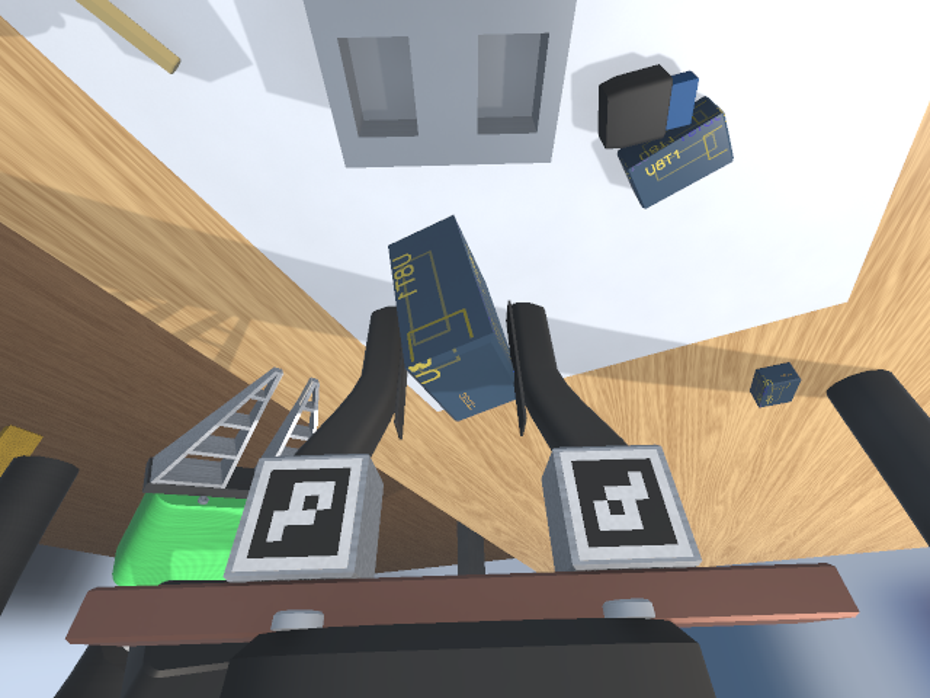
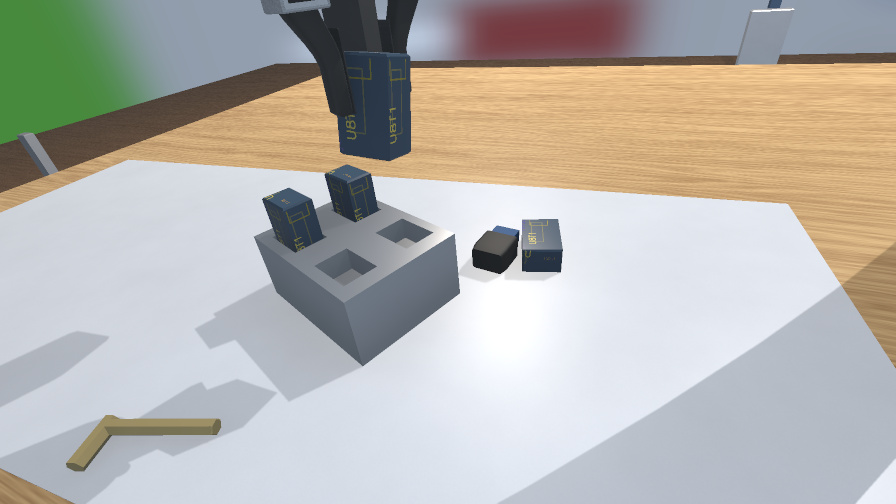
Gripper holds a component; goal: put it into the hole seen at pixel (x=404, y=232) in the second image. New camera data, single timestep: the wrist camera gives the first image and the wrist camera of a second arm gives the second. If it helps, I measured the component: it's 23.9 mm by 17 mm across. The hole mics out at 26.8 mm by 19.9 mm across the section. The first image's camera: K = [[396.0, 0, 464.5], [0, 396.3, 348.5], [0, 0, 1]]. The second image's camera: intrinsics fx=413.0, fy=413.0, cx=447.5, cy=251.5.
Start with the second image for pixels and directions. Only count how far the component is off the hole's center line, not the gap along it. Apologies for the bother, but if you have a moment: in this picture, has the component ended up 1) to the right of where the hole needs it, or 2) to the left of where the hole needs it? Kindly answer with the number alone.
2
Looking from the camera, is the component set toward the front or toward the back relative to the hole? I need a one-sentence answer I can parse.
It is set toward the front.
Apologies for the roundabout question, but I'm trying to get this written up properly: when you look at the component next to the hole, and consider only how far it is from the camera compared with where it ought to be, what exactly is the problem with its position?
It's too close to the camera
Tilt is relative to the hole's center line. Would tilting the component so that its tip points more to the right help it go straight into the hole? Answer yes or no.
yes
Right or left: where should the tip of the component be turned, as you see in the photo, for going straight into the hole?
right
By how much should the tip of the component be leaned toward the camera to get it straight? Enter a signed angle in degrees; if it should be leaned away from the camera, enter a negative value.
-6°
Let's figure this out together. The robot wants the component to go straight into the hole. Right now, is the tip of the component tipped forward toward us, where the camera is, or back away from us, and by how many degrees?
Forward toward us, 6 degrees.
